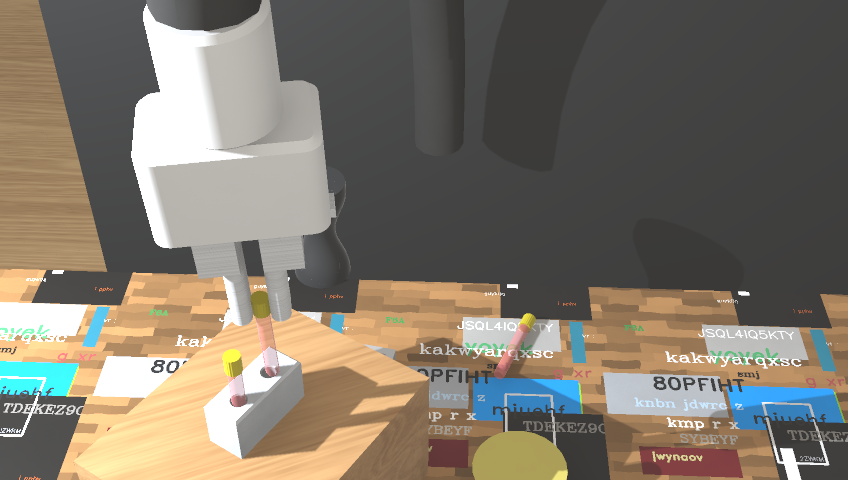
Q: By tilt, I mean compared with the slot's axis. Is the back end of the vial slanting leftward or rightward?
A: It slants leftward.
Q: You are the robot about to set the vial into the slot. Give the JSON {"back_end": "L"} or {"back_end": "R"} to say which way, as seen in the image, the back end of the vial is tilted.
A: {"back_end": "L"}
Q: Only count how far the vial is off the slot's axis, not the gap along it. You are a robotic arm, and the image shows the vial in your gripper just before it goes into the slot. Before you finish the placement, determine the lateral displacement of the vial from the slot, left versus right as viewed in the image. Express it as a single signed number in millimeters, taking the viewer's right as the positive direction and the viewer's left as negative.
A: +2 mm
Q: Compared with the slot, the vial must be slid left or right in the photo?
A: Left
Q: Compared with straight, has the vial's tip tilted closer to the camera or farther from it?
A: Farther from the camera.
